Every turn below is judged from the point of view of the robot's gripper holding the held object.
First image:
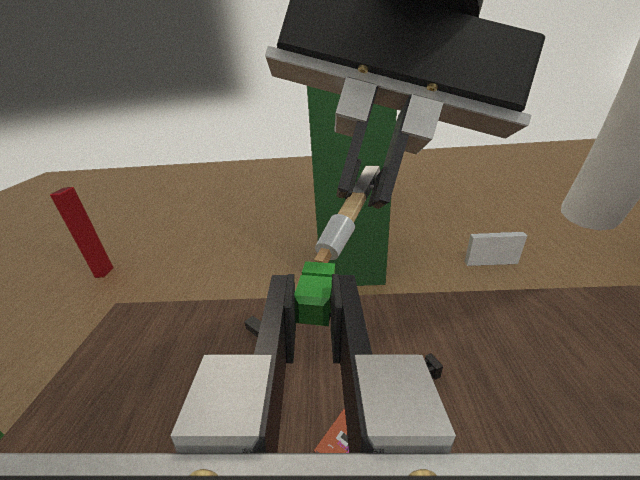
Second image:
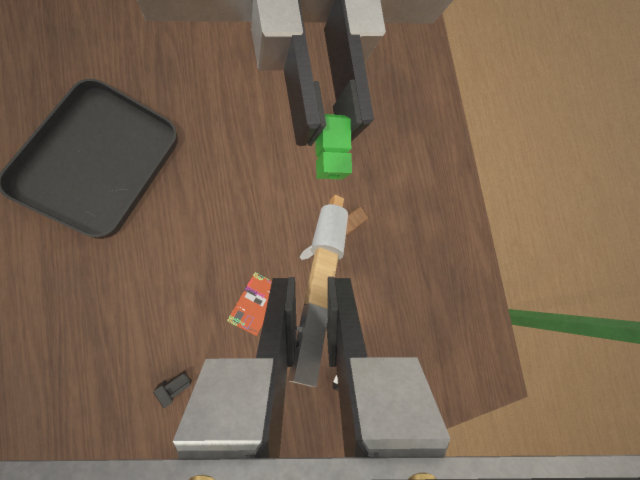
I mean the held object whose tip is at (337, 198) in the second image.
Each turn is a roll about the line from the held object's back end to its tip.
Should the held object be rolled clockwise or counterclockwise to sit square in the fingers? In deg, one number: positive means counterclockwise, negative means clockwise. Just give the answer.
26
